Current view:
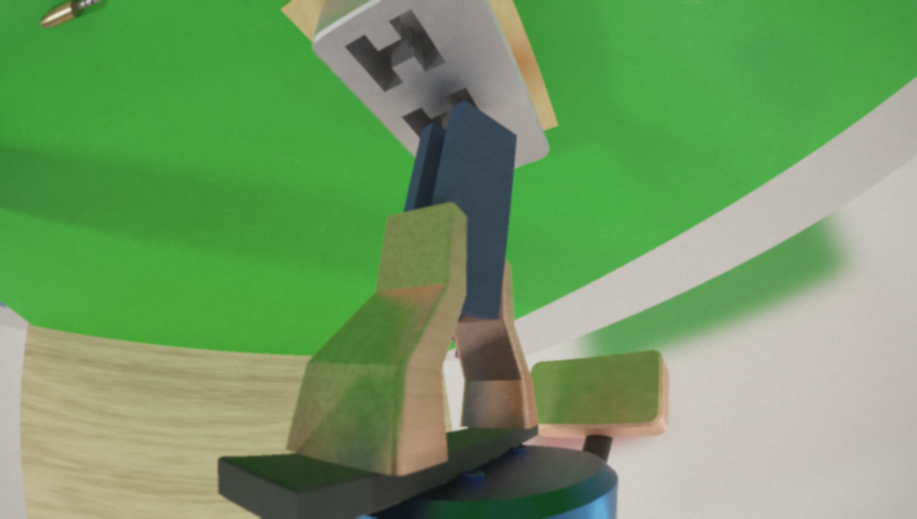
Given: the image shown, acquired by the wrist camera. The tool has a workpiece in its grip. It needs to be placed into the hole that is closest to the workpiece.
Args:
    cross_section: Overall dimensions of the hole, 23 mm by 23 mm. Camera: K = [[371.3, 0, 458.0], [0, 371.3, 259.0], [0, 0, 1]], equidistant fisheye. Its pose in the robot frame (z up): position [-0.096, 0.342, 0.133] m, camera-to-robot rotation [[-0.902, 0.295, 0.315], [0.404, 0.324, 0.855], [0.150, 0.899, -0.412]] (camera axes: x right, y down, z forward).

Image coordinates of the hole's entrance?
(448, 123)
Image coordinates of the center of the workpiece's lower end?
(468, 131)
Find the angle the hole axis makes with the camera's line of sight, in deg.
45
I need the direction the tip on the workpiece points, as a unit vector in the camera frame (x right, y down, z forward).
[0.14, -0.95, 0.29]
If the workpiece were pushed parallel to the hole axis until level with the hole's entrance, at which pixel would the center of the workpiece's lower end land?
(464, 115)
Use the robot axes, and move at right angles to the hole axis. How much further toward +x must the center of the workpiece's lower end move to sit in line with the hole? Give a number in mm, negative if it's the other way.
6.2
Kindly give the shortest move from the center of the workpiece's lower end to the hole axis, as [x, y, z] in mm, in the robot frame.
[6.2, 0.3, 0.0]
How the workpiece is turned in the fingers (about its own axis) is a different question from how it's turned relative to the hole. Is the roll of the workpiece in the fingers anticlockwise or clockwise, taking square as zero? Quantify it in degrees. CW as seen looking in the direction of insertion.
27° anticlockwise
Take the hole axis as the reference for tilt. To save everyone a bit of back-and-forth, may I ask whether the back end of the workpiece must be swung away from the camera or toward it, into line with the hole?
Toward
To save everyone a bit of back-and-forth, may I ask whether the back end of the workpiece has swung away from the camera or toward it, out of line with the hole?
Away
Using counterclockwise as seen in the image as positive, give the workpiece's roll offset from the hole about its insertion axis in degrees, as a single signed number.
27
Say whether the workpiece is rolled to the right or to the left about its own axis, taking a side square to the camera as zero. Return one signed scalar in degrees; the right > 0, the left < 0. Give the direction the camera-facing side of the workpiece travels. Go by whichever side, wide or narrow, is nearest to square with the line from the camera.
35
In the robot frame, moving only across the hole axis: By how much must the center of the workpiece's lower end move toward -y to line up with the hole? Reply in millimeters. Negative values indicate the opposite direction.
-0.3
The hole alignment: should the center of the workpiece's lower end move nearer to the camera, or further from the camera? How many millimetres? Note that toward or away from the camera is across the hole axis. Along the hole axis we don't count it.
2.0 mm further
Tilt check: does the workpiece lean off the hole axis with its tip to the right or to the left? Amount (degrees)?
18° right
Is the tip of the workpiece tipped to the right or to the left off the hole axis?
right
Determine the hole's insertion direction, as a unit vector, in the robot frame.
[0.00, 0.00, -1.00]
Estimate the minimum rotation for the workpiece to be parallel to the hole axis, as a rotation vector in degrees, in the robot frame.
[0, -18, 0]
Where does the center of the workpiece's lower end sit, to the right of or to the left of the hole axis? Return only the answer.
right
